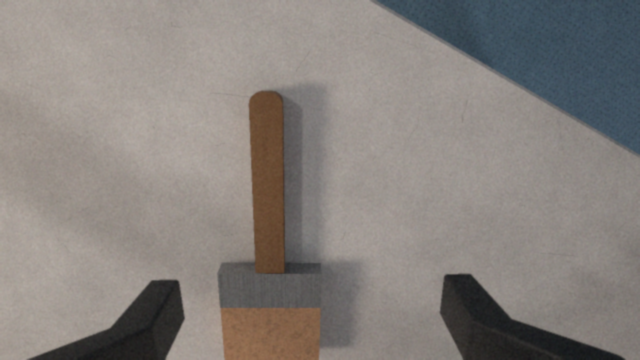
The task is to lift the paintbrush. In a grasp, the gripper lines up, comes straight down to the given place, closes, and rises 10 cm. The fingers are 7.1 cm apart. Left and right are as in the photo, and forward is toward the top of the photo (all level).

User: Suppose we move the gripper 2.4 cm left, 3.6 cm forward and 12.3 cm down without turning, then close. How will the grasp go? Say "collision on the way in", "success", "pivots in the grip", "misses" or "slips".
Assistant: success

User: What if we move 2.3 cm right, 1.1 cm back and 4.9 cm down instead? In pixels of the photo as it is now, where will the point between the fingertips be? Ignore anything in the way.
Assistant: [367, 244]

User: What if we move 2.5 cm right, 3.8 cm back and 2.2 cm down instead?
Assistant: [381, 347]

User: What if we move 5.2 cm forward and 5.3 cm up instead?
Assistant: [316, 182]
